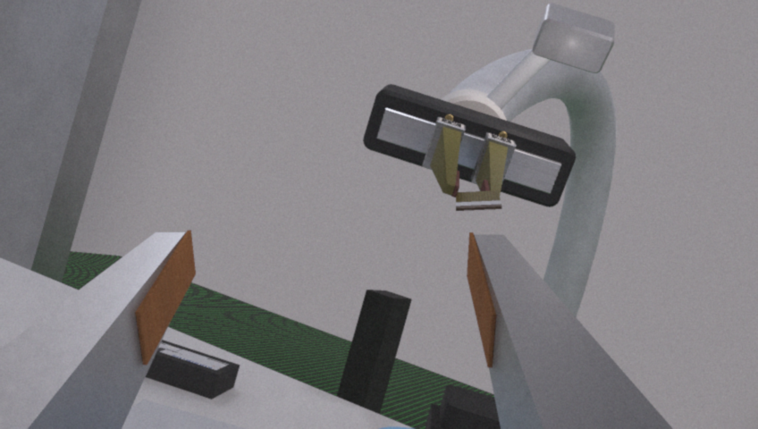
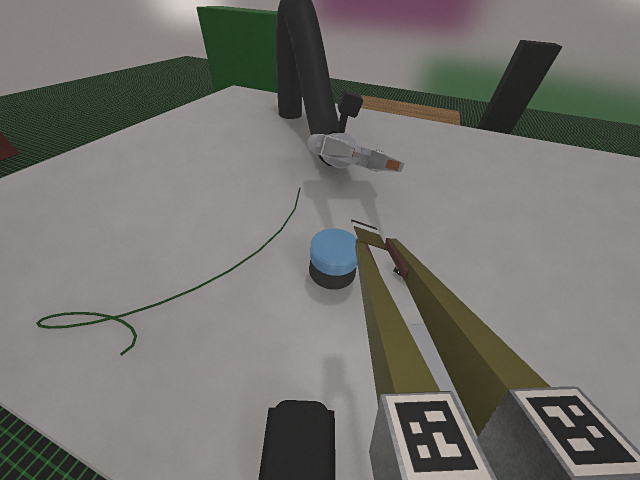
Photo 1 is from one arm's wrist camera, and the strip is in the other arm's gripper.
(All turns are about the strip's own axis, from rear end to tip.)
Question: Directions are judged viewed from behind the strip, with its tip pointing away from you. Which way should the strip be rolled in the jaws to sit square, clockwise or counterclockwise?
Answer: Counterclockwise
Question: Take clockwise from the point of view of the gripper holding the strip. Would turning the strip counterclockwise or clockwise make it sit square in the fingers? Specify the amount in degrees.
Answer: 21.2° counterclockwise
